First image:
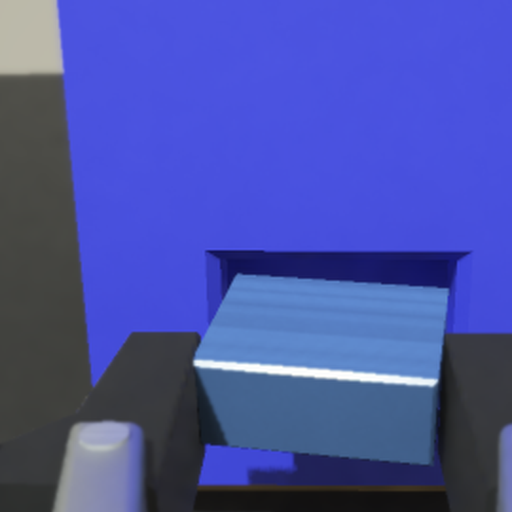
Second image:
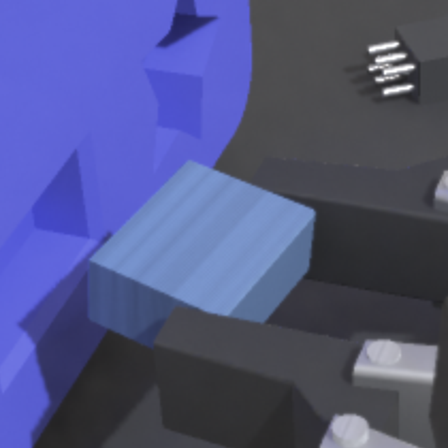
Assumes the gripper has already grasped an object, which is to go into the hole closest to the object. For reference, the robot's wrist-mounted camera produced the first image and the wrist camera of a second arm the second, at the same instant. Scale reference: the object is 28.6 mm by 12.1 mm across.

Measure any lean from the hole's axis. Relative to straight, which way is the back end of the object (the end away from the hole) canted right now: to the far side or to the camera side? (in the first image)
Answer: Far side
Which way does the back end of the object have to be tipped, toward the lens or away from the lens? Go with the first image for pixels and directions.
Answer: Toward the lens
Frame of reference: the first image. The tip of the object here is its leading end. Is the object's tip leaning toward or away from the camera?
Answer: It's leaning toward the camera.
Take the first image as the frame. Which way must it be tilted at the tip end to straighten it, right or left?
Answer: left
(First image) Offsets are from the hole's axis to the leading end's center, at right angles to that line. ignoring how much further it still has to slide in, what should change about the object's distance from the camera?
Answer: make it farther
